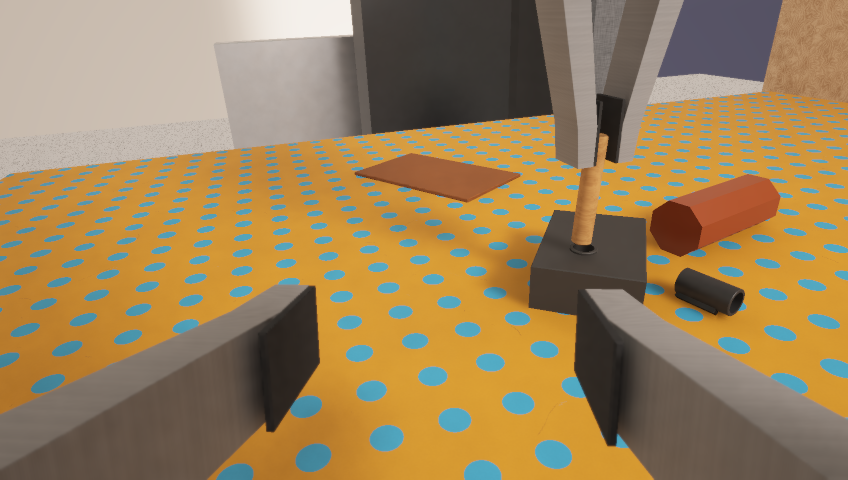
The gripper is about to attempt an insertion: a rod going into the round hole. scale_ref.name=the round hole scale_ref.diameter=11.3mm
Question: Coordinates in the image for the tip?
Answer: [581, 242]

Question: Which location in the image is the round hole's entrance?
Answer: [583, 247]

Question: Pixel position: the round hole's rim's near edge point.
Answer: [583, 251]

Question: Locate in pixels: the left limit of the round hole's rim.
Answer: [573, 246]

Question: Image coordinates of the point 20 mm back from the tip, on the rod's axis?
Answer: [586, 207]

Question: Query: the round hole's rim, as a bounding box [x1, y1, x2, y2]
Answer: [573, 243, 594, 251]

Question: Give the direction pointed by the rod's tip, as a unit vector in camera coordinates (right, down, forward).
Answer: [-0.01, 0.90, 0.43]

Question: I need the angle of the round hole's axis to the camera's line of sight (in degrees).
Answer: 64.9

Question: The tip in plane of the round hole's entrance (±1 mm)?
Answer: No

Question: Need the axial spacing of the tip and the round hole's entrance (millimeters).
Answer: 4.4

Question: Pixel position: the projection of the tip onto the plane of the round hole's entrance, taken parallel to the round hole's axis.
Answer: [580, 249]

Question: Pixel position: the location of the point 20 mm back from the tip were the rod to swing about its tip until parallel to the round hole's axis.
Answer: [584, 207]

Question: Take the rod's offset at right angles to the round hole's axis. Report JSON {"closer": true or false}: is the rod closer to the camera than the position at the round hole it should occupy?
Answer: {"closer": true}

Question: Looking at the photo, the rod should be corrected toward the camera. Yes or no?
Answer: No

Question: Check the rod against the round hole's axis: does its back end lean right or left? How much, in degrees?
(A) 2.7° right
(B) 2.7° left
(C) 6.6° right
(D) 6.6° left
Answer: A

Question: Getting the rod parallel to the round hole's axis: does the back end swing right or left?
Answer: Left
